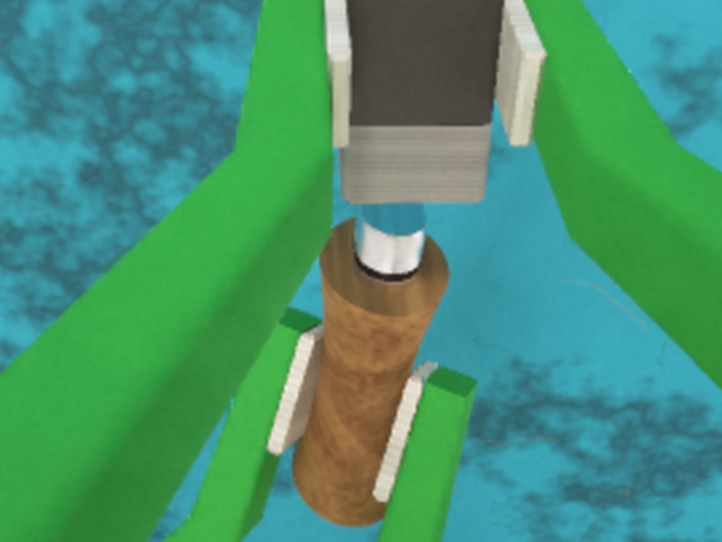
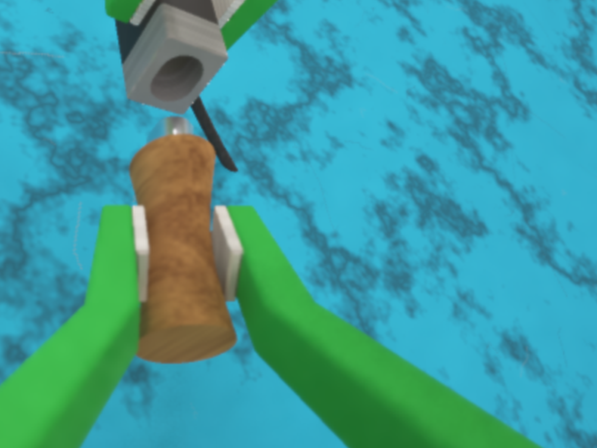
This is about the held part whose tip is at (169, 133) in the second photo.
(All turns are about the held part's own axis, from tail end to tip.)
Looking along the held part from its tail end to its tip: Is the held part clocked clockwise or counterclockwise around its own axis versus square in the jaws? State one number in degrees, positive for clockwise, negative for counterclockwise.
26
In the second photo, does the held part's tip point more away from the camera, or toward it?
Away
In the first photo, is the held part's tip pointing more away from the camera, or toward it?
Toward
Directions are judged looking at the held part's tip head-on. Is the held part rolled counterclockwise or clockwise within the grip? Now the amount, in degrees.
26° counterclockwise
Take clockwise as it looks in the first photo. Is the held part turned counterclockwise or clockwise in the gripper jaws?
Counterclockwise
